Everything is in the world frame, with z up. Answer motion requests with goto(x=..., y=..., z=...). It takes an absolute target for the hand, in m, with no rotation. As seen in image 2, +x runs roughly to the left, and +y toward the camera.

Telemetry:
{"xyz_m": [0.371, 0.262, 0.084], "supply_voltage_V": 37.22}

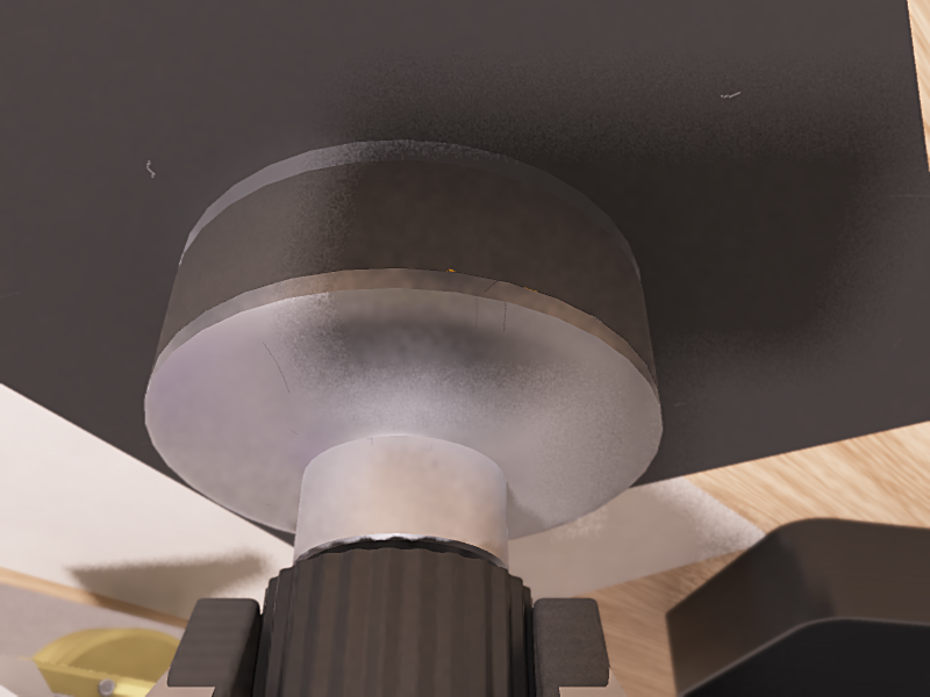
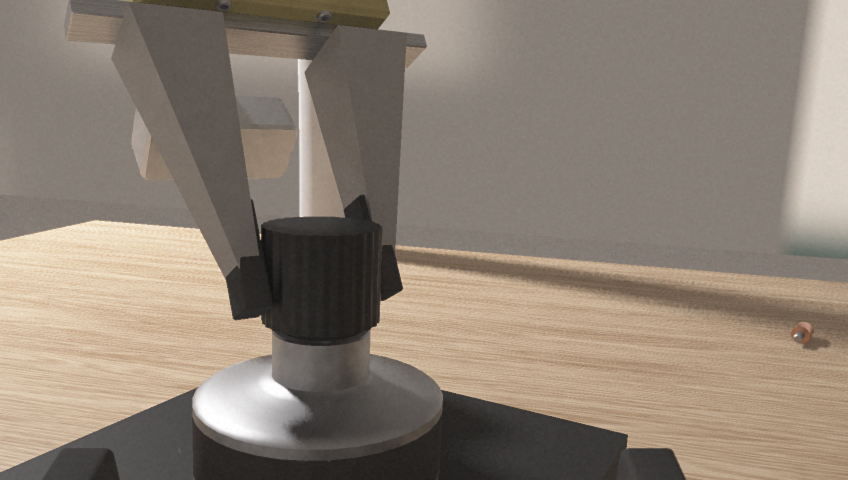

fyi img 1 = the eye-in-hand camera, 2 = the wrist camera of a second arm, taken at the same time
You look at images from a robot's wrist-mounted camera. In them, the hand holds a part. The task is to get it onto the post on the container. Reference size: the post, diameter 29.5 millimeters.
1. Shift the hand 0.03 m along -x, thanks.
goto(x=0.341, y=0.262, z=0.084)
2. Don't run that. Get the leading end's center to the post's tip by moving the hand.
goto(x=0.371, y=0.262, z=0.081)
